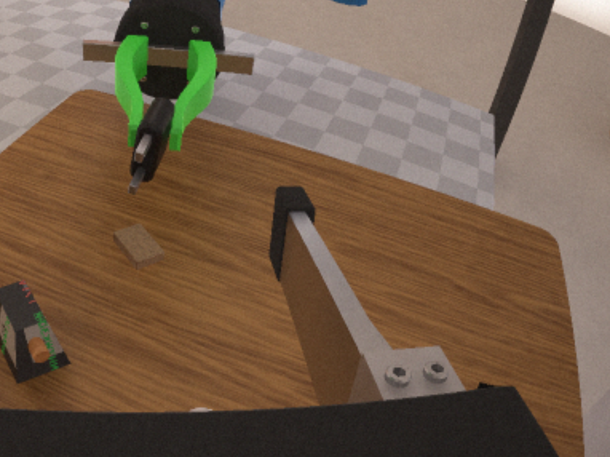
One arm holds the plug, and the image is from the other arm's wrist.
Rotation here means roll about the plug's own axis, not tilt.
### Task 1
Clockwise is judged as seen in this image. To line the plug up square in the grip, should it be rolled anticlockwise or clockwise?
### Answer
Anticlockwise

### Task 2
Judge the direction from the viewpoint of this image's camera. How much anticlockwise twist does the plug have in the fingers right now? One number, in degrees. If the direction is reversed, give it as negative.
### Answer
-7

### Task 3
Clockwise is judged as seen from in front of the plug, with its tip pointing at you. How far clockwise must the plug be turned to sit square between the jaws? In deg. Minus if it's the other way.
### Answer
-7
